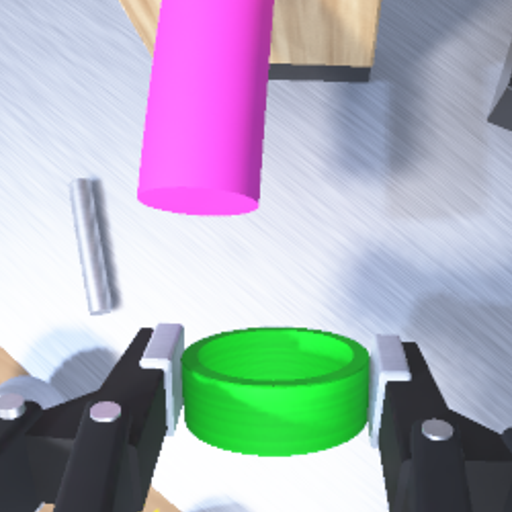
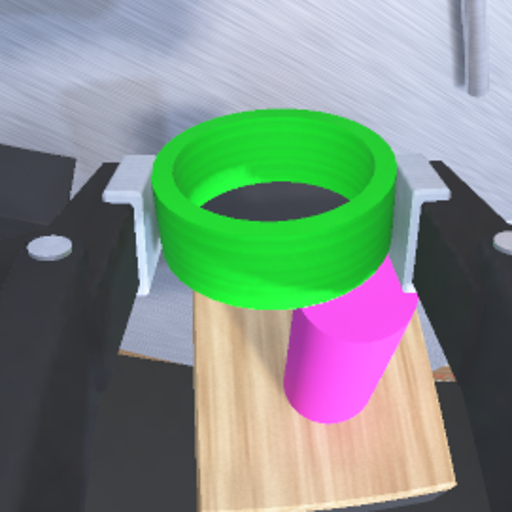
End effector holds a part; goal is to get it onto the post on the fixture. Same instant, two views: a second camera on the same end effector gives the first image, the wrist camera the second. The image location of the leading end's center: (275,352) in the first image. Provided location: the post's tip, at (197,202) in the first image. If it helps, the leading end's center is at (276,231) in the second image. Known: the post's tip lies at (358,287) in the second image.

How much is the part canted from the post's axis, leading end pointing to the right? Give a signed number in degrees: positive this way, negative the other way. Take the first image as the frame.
-4
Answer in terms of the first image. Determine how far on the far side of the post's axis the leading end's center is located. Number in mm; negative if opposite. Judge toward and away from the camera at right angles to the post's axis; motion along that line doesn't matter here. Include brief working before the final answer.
The first image: leading end at (275,352), post at (197,202)
The second image: leading end at (276,231), post at (358,287)
Let g be the gap along the axis, d the offset away from the first image's camera, and s the offset to the right in the first image
s ≈ 16.6 mm
In the first image it looks 26.1 mm out along the axis: 0.97 g + 0.23 d - 0.01 s = 26.1
In the second image it looks 4.8 mm out along the axis: 0.5 g + 0.84 d - 0.23 s = 4.8
Solving: g = 28.7 mm, d = -6.8 mm
Final answer: -6.8
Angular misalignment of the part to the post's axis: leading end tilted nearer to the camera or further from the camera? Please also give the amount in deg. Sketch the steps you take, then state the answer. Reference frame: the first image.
If it were straight, the part would be seen about 89° from end-on
It's seen about 108° from end-on
Its rear end leans 108 - 89 = 19° further from the camera, so its leading end points nearer to the camera
Final answer: 19° nearer
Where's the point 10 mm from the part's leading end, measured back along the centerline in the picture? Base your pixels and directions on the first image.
(275,402)
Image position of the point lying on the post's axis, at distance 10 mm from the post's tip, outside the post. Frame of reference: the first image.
(193,252)
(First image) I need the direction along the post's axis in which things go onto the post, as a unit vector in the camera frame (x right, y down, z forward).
[0.05, -1.00, 0.07]
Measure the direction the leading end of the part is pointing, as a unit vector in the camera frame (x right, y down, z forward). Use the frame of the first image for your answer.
[0.01, -0.96, -0.27]
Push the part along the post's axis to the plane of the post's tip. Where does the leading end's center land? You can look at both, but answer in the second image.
(271,313)
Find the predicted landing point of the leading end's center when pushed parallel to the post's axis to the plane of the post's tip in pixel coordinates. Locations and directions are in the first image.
(283,200)
